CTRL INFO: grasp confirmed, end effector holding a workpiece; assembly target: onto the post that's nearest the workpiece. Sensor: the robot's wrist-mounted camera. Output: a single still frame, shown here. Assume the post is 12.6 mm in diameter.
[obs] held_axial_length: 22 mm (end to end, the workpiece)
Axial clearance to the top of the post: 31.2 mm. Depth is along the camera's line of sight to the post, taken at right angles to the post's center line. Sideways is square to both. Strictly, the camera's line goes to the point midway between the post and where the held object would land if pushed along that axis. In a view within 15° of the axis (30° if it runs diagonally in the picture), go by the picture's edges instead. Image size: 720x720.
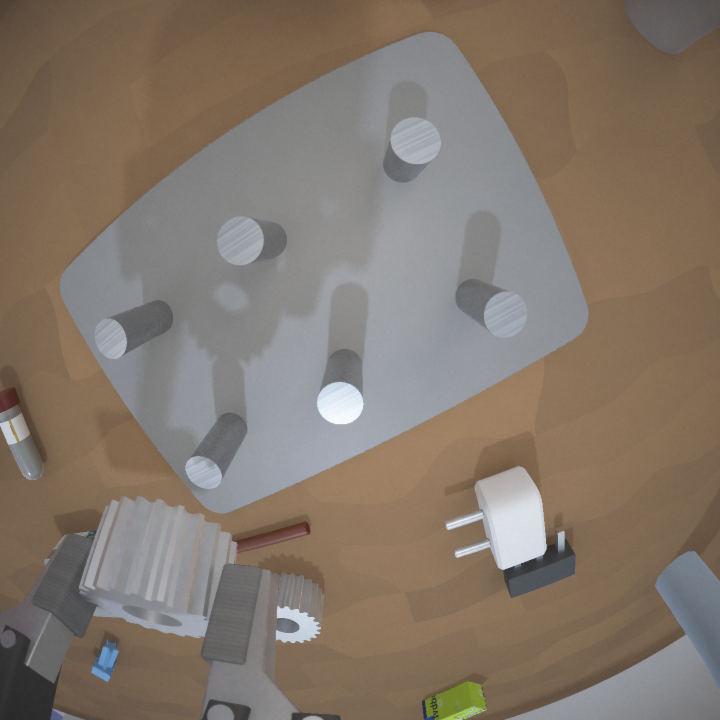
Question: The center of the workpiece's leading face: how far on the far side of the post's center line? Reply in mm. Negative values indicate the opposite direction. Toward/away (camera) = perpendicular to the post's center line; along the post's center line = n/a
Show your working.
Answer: Leading end at (169, 535), post at (203, 473)
Gap along the axis ≈ 31.2 mm
Pushed straight on, it lands at (207, 470)
Its miss has a component of 4.8 px nearer to the camera
Scale that way ≈ 2.33 px/mm
Offset = 4.8 / 2.33 = 2.1 mm
Answer: -2.1
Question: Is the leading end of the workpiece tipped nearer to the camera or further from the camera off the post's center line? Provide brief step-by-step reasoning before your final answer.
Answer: If it were straight, the workpiece would be seen about 51° from end-on
It's seen about 66° from end-on
Its back end leans 66 - 51 = 15° further from the camera, so its leading end points nearer to the camera
Answer: Nearer
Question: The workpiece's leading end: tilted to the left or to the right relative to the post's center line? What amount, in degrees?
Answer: Left, 14°
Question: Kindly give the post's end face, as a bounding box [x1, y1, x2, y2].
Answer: [185, 456, 221, 488]
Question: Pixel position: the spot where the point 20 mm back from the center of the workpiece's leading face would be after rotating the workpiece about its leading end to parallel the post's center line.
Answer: (138, 591)
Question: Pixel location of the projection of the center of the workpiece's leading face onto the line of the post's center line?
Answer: (164, 537)
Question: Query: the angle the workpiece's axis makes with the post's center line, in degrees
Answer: 20°
